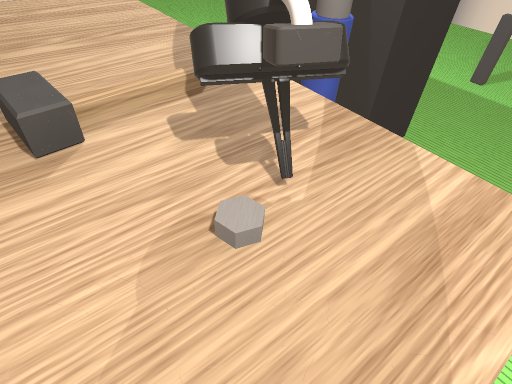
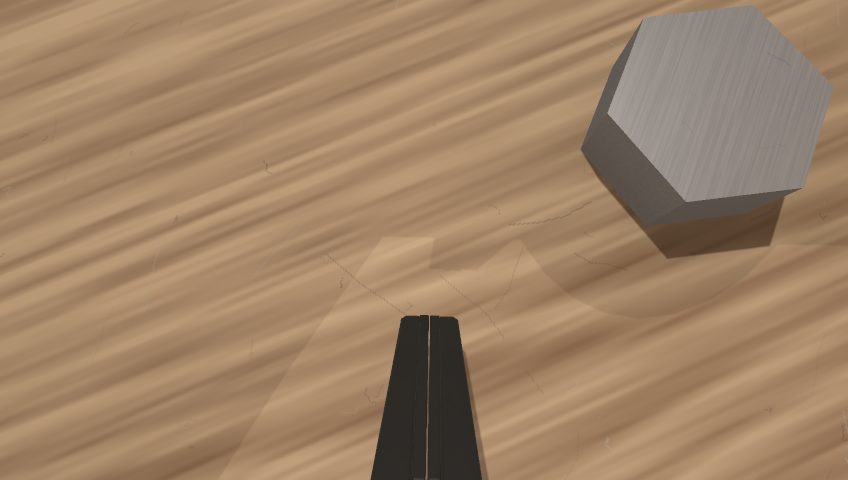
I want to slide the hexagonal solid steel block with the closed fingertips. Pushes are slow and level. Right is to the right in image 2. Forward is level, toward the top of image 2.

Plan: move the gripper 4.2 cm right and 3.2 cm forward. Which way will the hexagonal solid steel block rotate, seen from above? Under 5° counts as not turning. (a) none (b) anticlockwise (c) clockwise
a
